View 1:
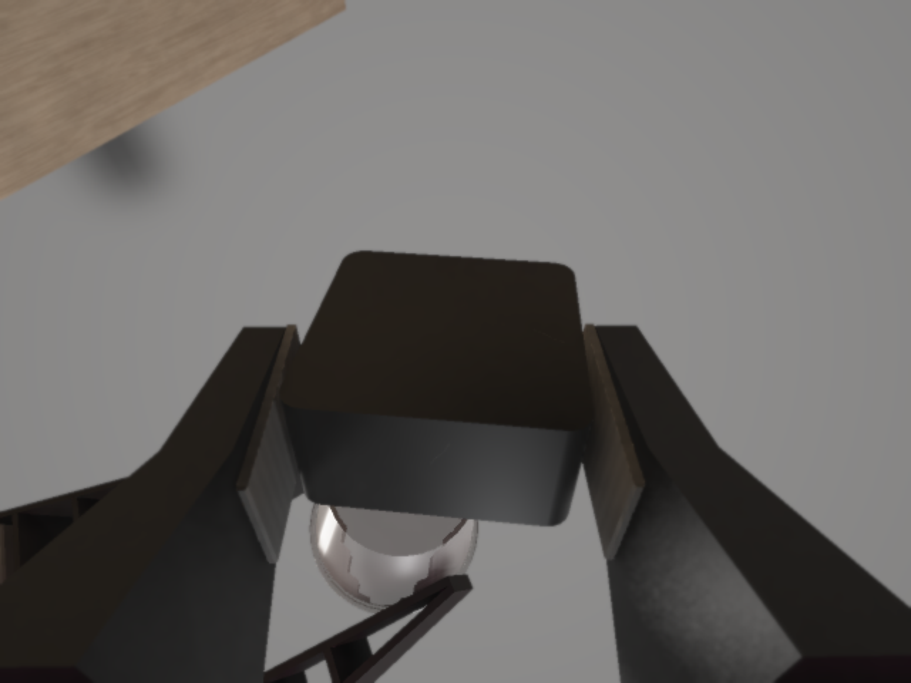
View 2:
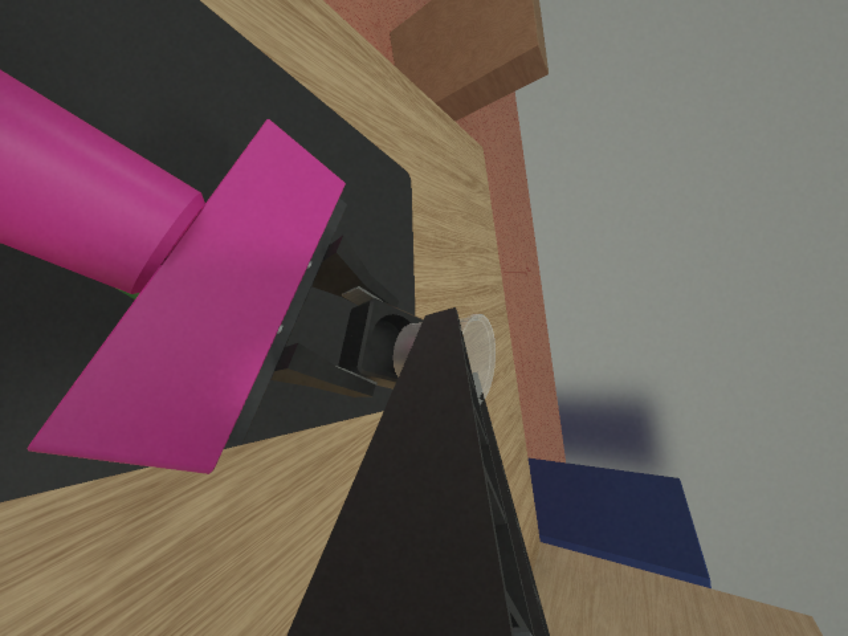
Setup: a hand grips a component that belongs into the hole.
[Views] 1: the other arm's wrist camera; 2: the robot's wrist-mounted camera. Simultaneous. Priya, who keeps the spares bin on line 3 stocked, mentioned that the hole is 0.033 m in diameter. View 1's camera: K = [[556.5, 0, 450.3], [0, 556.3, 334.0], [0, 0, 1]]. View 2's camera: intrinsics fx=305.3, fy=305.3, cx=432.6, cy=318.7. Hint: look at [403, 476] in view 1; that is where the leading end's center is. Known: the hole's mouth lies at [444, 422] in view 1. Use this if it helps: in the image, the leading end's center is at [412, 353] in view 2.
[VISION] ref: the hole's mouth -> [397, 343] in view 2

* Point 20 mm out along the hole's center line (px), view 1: [443, 489]
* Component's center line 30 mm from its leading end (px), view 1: [396, 517]
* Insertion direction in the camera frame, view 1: [0.01, -0.78, -0.63]
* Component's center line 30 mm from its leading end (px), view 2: [466, 359]
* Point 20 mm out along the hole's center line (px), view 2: [420, 337]
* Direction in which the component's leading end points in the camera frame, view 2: [-0.84, -0.03, 0.54]
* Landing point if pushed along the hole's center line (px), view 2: [393, 357]
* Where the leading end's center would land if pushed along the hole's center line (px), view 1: [399, 421]
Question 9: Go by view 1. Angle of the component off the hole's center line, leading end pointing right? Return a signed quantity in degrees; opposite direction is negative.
5.5
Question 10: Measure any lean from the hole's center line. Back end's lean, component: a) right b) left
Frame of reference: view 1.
b
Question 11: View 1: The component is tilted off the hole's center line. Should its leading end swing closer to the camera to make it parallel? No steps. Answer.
No
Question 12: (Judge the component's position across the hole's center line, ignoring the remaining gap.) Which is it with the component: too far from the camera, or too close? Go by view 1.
Too far from the camera, 0.6 mm.
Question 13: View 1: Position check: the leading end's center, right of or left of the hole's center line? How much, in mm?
Left, 8.0 mm
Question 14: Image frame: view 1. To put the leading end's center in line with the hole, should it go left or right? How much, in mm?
Right, 8.0 mm
